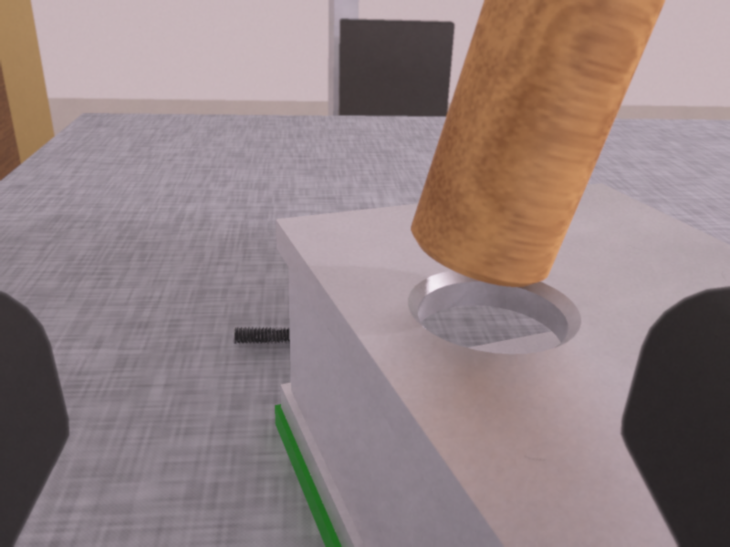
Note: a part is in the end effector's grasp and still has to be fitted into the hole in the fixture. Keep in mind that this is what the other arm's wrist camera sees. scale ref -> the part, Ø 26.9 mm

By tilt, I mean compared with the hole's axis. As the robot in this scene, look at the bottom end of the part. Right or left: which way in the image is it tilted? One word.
left

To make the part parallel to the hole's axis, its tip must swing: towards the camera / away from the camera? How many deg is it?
5.0° away

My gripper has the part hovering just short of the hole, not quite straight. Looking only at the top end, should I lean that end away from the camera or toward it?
Toward the camera.

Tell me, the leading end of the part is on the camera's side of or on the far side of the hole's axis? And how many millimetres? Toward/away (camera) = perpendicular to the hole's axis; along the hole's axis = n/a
2 mm to the far side

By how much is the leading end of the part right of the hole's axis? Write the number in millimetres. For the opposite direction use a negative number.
-4

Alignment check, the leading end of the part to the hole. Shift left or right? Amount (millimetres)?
4 mm right
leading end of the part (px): (476, 256)
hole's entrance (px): (493, 306)
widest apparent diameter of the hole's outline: 152 px
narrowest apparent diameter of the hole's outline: 72 px
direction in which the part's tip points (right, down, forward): [-0.27, 0.88, 0.39]
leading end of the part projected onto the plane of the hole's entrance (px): (471, 299)
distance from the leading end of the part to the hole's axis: 5 mm
